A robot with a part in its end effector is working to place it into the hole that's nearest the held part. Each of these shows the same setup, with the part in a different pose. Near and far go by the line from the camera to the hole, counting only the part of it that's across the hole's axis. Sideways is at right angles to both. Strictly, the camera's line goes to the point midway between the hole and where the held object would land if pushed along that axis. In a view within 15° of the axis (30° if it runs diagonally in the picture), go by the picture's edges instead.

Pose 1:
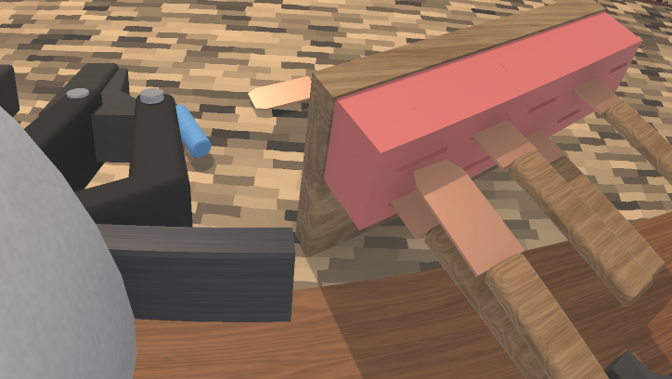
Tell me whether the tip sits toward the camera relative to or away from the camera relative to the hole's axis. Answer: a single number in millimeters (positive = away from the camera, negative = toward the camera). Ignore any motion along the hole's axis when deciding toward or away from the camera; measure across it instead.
0.3
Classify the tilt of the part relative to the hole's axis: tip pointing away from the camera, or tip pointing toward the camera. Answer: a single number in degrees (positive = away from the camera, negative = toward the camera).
3
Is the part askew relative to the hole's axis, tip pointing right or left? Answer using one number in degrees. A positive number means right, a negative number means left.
3

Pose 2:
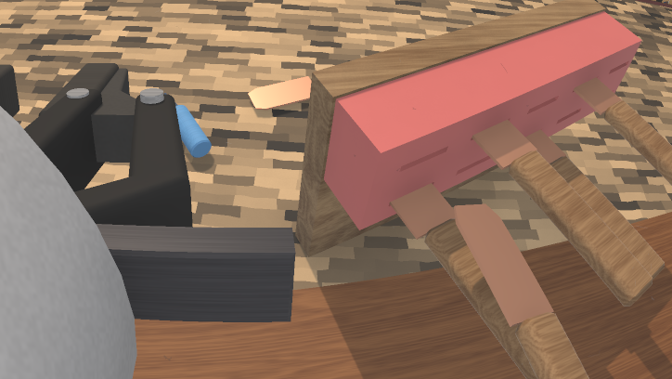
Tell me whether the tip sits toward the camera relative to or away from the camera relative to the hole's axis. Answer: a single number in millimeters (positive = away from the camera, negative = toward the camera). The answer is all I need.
-2.1
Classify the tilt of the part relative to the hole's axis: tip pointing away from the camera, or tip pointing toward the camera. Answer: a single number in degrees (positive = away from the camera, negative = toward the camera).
7
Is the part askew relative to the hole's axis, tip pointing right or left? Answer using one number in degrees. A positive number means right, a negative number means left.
9

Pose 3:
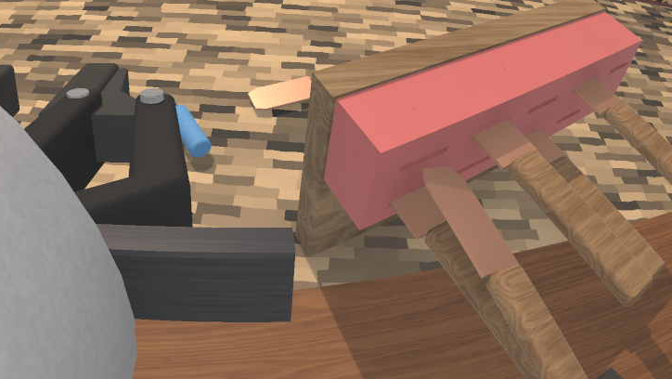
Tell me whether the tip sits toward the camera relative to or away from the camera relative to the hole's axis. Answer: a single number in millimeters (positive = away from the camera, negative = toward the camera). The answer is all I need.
2.0
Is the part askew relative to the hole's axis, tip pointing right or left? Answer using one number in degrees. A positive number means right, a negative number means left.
7

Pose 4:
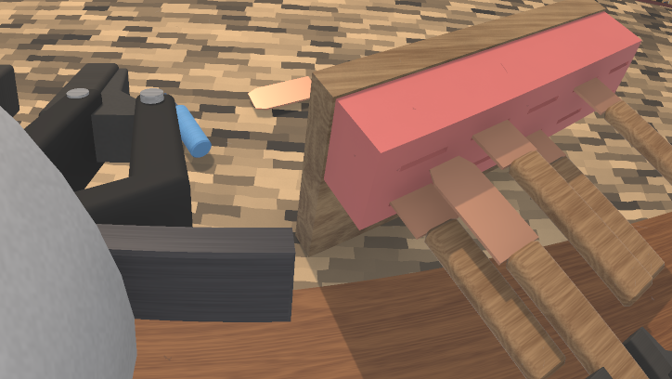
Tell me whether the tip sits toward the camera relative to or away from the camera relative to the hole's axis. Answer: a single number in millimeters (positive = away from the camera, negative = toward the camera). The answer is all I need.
14.3
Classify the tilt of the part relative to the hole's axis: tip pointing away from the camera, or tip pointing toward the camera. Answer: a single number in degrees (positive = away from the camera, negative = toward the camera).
-1
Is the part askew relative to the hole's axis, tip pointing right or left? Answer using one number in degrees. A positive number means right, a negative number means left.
0

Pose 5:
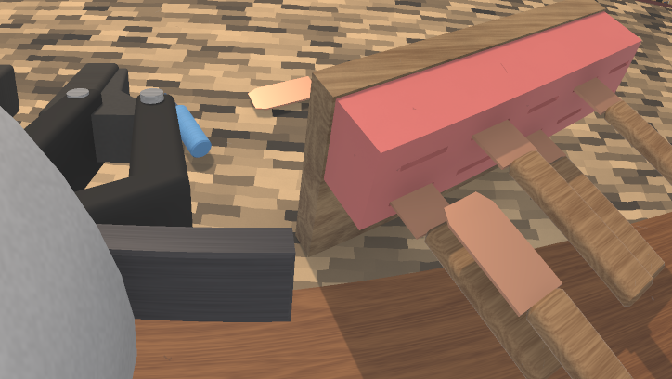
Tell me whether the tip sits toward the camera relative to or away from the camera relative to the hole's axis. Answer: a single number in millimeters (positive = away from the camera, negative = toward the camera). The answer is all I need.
0.0
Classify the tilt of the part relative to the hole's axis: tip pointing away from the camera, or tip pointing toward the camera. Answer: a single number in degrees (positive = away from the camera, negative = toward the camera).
0
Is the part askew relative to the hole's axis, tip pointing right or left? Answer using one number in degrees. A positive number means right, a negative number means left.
0

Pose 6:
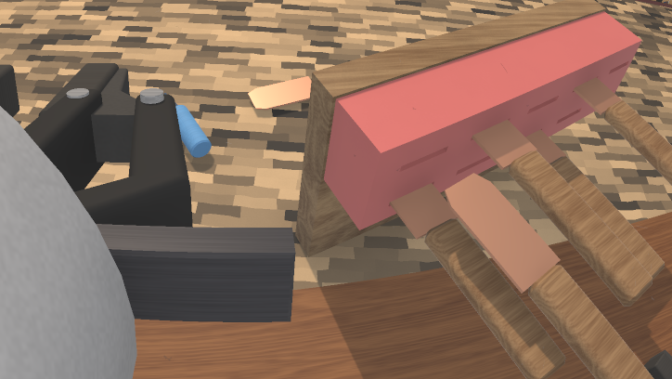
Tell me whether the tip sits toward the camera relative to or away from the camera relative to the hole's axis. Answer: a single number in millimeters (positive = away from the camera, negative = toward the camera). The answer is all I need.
4.2
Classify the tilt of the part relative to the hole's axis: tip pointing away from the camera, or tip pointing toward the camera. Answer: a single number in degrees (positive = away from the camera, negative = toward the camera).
-5
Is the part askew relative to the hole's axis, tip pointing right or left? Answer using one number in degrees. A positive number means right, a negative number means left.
-1

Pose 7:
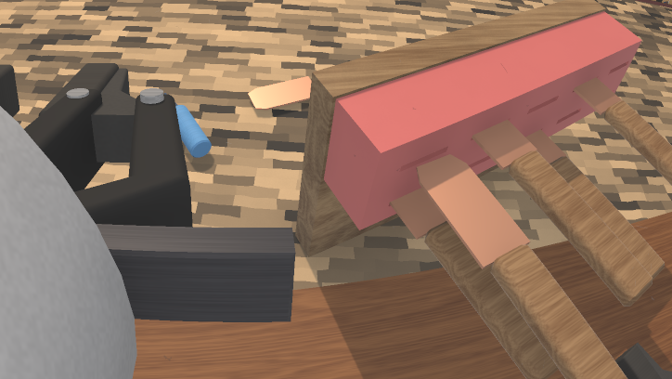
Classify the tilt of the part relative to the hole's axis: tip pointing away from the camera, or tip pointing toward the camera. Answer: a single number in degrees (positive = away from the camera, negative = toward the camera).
4
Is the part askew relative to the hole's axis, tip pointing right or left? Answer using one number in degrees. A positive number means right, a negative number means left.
2

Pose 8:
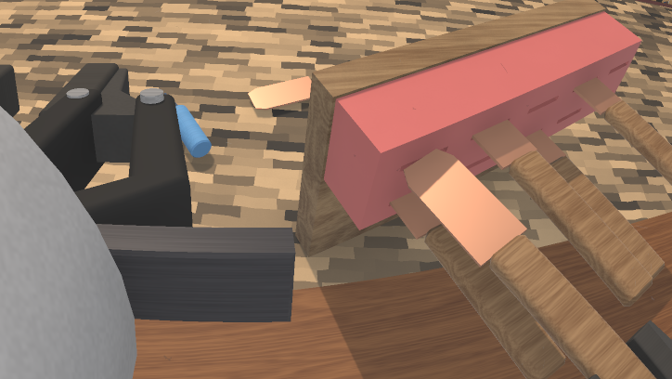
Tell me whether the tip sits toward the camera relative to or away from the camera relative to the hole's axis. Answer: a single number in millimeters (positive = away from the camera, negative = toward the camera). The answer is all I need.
-3.6
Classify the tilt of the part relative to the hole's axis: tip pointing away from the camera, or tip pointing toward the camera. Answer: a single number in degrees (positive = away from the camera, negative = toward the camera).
1
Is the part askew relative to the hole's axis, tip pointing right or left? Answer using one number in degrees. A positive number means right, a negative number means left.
-3
